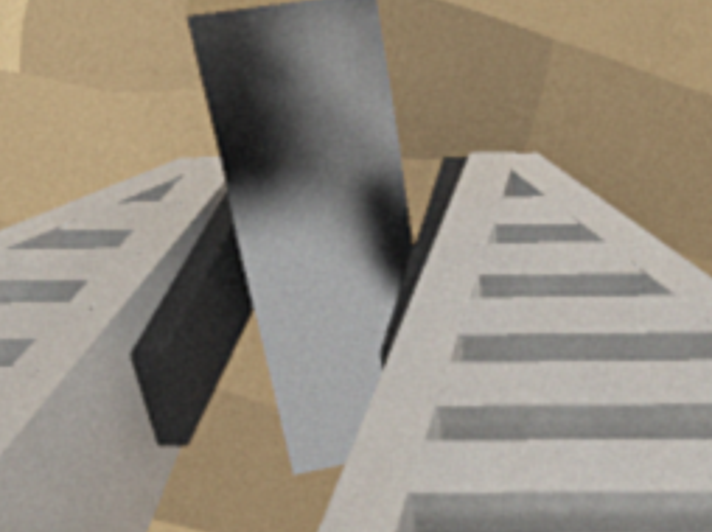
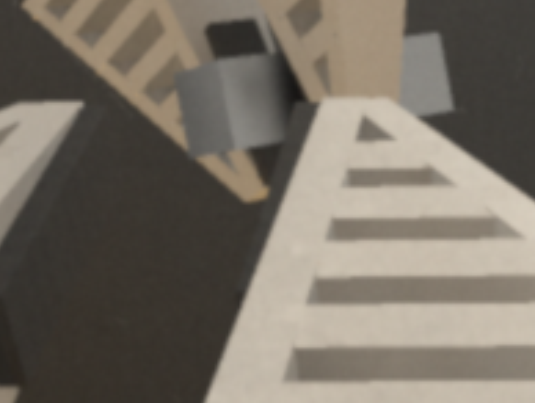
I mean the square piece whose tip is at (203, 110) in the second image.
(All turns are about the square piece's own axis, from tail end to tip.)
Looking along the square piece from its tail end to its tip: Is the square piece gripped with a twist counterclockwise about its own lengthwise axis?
Yes
